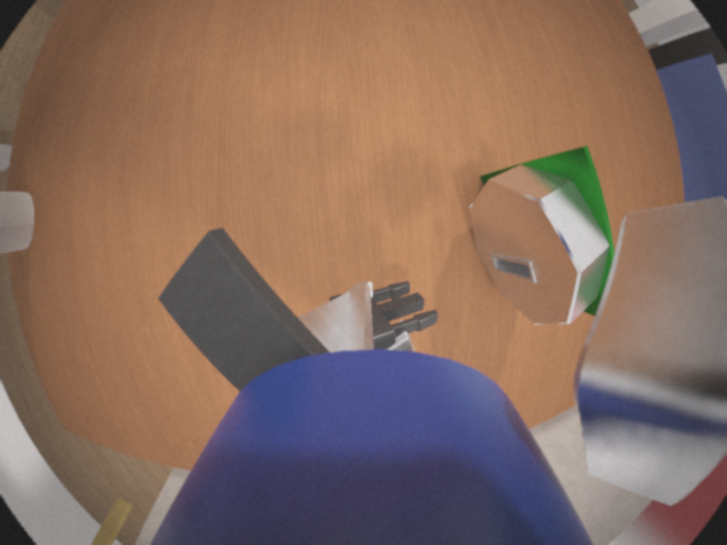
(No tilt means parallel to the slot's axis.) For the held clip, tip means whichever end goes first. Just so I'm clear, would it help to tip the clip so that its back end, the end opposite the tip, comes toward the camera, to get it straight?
No
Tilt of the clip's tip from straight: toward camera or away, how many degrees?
Away, 19°
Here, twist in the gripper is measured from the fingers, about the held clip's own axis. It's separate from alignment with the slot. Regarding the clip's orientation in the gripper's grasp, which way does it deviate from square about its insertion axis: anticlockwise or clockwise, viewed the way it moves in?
Clockwise
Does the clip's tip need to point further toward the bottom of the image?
No
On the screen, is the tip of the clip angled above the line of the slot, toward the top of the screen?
No
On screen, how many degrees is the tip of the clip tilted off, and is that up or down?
9°, down
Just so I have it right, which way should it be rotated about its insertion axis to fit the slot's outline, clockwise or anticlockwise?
Anticlockwise
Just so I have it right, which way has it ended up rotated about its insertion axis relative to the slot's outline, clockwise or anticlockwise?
Clockwise
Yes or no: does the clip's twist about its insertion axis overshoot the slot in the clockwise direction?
Yes
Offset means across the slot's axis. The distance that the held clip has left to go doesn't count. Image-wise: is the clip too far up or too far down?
Too far up
